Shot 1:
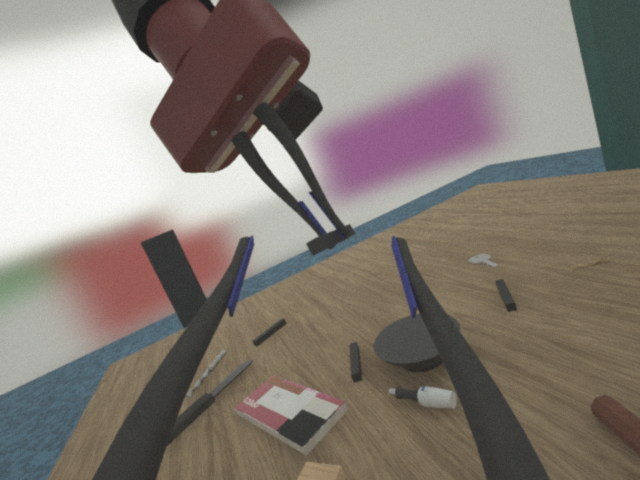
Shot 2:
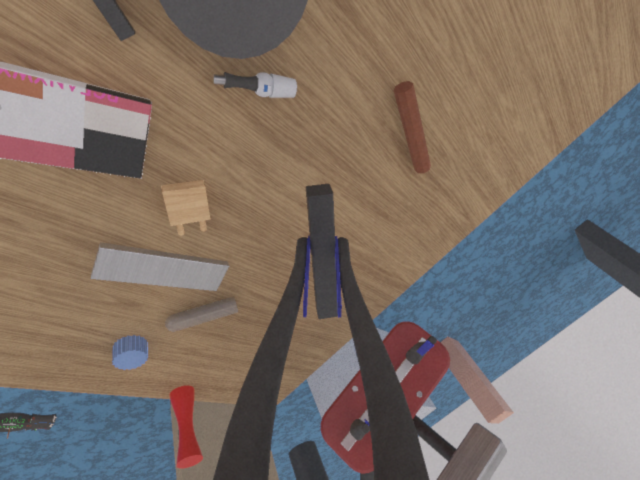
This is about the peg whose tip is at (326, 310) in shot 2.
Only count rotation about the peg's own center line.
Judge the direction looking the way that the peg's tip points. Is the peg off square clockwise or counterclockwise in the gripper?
counterclockwise
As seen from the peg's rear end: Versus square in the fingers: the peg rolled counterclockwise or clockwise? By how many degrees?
9 deg counterclockwise
